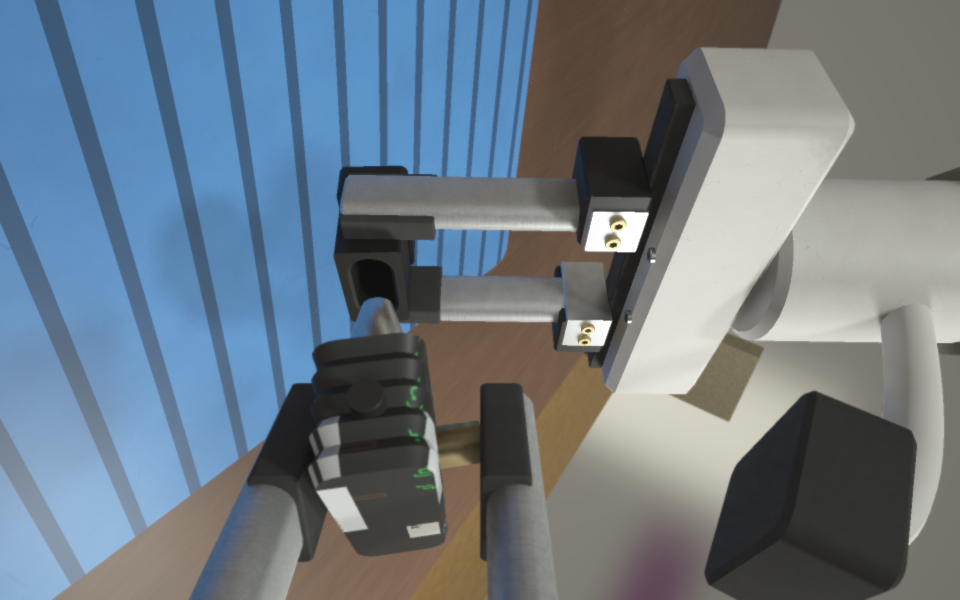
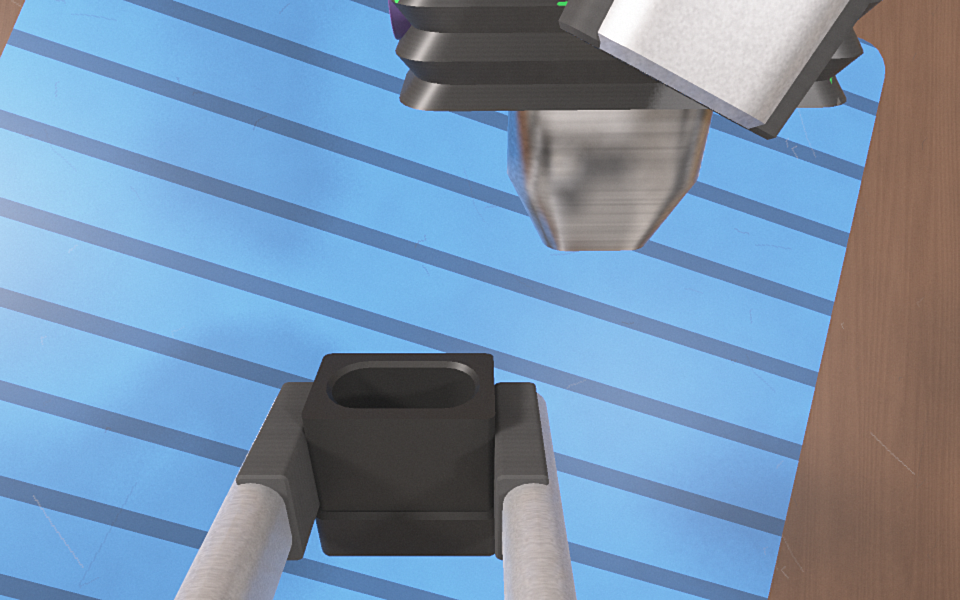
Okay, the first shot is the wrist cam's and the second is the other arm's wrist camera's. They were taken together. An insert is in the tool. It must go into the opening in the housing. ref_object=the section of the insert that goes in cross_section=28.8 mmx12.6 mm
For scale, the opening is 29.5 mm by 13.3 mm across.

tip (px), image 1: (379, 317)
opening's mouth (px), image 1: (374, 289)
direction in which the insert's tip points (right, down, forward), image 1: [-0.14, -0.80, 0.59]
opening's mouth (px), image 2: (403, 383)
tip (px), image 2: (593, 239)
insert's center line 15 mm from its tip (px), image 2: (604, 151)
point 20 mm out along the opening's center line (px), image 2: (396, 300)
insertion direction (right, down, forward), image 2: [0.00, 0.86, 0.51]
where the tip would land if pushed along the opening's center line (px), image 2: (575, 408)
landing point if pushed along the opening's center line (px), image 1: (385, 216)

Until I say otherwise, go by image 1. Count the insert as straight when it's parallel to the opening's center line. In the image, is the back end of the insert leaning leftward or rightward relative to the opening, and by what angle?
Rightward, 5°

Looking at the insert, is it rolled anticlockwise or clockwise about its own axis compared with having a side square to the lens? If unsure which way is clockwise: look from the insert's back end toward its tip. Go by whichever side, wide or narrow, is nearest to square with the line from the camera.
anticlockwise

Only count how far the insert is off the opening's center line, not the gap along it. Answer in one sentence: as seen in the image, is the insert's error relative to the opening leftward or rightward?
Its error is rightward.

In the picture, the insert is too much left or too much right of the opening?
Too much right

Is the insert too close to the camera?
Yes.
